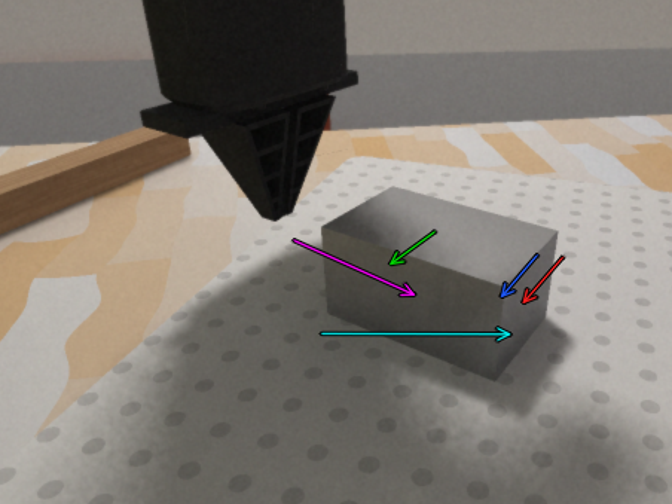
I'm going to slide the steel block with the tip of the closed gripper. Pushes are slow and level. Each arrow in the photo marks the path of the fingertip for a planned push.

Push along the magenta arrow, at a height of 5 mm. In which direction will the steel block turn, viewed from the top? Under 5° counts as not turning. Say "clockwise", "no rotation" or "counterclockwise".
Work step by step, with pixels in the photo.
The push goes from (294, 240) to (413, 294).
In the photo, it goes mostly right.
The center of mass is at (438, 273). Projected to the push's height, it's at (437, 305).
The push's line passes through the center of mass.
Pushing right, through the center of mass, slides it with almost no turn.
Answer: no rotation
